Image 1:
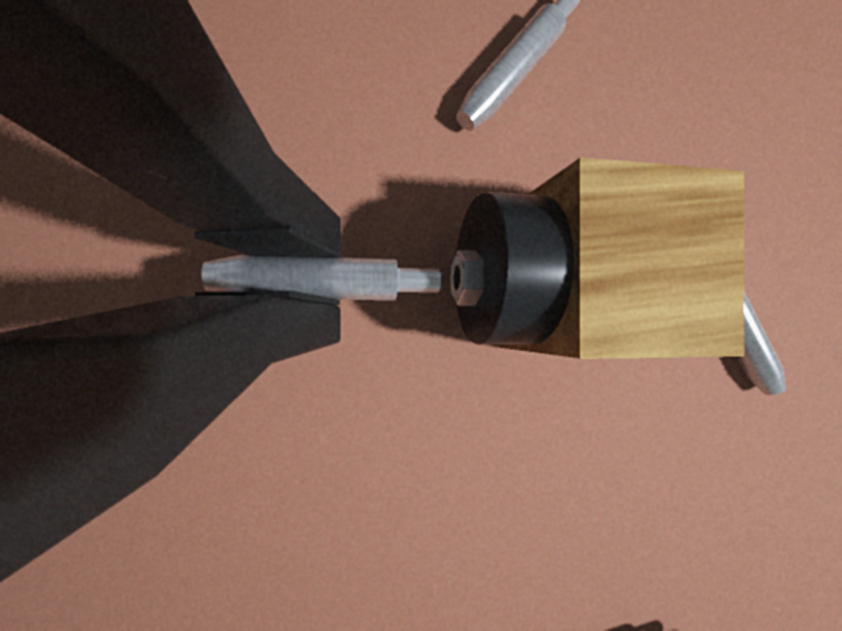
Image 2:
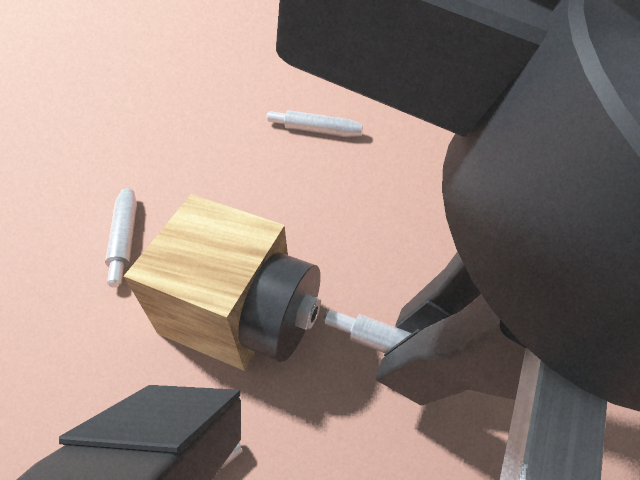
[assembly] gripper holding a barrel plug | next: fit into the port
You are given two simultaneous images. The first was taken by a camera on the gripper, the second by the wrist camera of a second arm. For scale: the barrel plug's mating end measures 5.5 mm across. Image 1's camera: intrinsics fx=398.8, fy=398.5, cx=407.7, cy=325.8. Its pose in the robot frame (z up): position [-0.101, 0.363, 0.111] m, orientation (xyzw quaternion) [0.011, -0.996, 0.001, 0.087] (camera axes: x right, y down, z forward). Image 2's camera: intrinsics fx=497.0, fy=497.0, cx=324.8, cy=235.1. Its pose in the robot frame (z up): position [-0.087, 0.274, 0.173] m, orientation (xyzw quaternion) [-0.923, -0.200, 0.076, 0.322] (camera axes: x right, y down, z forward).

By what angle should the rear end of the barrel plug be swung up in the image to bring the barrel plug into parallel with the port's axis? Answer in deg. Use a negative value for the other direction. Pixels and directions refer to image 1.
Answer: 0
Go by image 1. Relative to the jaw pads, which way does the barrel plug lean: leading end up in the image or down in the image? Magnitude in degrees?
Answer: 0°
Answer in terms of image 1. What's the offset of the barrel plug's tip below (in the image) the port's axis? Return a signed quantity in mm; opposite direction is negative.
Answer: 0.8
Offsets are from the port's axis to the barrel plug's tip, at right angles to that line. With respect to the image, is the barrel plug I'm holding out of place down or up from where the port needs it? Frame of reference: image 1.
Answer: down
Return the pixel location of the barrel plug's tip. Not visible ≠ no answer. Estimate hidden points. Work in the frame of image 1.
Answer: (441, 280)
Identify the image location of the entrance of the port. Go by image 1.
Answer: (456, 277)
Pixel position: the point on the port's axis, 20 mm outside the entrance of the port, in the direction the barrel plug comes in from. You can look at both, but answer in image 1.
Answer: (372, 275)
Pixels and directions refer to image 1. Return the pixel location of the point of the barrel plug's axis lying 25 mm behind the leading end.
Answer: (333, 278)
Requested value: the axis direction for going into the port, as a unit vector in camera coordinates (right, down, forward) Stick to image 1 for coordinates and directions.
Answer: [0.98, 0.00, 0.17]
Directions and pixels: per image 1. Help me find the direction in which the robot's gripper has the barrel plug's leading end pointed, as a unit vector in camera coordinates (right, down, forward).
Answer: [0.98, 0.00, 0.17]
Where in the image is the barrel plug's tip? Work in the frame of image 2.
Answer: (325, 315)
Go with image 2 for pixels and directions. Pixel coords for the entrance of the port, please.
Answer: (314, 314)
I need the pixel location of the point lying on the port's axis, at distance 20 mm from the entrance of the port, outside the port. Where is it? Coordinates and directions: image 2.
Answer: (367, 334)
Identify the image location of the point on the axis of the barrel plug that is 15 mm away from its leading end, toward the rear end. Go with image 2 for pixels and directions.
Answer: (366, 331)
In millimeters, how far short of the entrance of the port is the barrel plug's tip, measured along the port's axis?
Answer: 4.0 mm
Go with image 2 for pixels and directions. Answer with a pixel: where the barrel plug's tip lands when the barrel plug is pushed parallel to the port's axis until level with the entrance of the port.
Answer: (315, 312)
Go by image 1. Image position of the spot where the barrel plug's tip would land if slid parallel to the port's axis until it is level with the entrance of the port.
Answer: (457, 281)
